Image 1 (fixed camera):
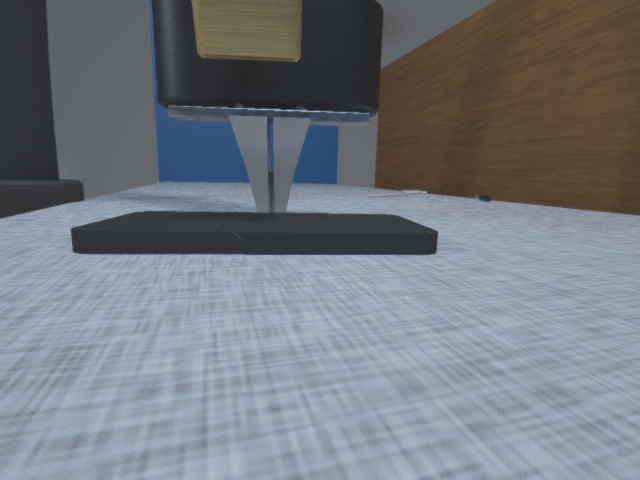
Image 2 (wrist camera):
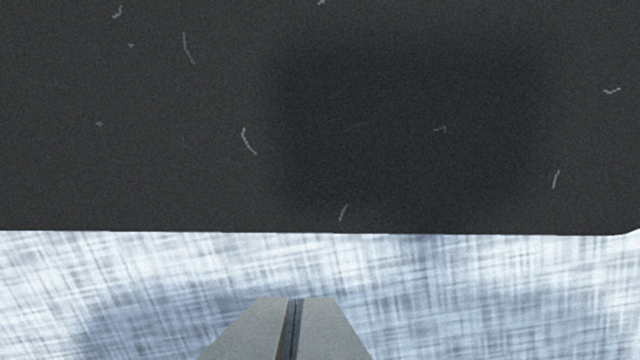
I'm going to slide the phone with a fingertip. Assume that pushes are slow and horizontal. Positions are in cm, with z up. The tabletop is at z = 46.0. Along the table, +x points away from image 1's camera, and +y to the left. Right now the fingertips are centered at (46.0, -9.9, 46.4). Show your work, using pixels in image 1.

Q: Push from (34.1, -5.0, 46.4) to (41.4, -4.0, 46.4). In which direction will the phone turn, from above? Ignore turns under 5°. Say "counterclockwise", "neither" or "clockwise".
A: Center of mass: (267, 229)
Path: (68, 255) to (148, 222)
Looking along the push, its line passes 6.2 cm left of the center of mass.
Pushing on the left turns it clockwise.
Answer: clockwise
